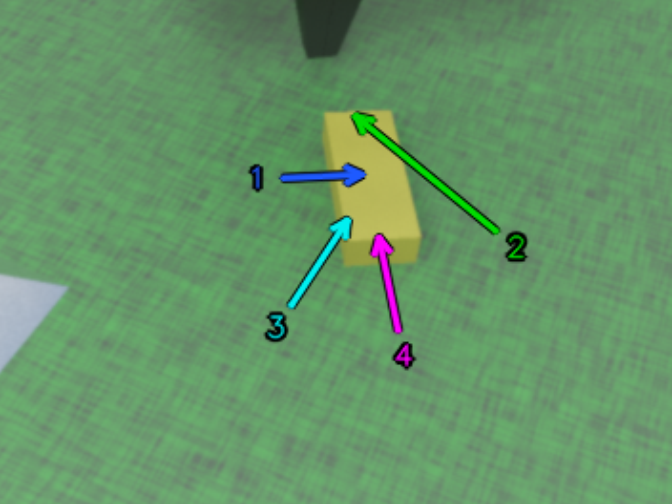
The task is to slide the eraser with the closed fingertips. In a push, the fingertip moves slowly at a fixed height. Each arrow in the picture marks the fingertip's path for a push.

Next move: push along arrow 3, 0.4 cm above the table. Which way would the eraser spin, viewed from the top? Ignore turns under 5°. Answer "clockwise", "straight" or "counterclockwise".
counterclockwise
